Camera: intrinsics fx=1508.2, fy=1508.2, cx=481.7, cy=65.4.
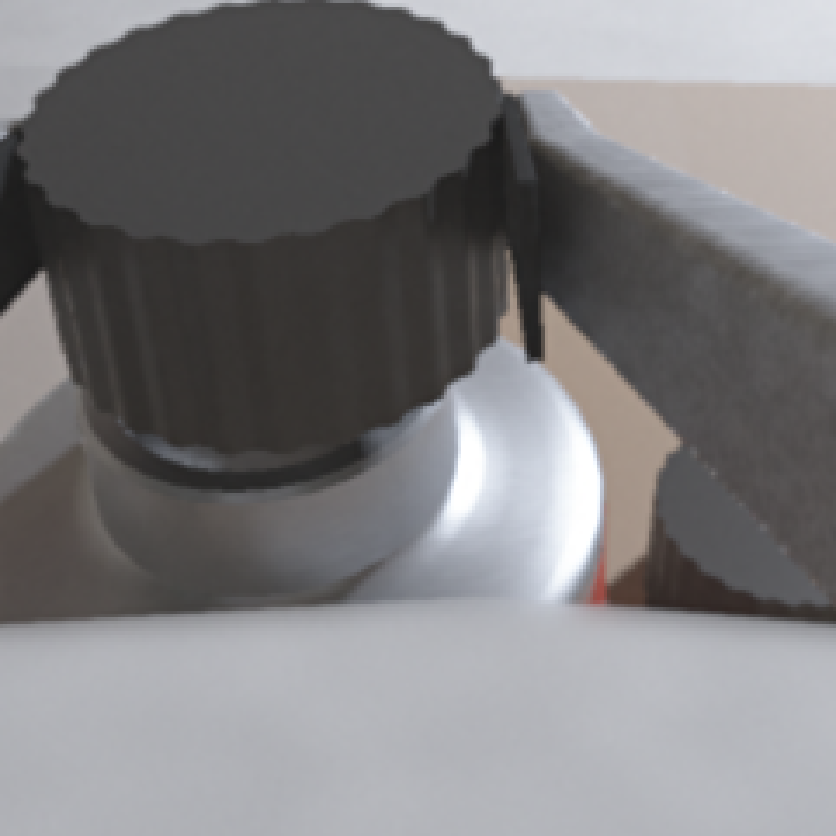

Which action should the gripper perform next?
Shift the held workpiece 3.1 mm left and 3.4 mm to the far side. Then push it straight on.
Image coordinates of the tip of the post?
(265, 360)
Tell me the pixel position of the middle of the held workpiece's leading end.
(288, 297)
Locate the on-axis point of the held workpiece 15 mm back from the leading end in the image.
(271, 170)
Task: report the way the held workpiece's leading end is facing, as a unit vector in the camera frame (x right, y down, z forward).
[0.04, 0.87, 0.49]
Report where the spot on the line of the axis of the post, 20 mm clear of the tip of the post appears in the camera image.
(242, 200)
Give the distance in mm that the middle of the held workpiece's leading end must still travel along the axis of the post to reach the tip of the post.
10.1 mm
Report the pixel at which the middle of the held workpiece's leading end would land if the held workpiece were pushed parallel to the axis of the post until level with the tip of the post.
(298, 376)
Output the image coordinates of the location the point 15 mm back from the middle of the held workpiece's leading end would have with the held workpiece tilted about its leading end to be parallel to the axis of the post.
(272, 170)
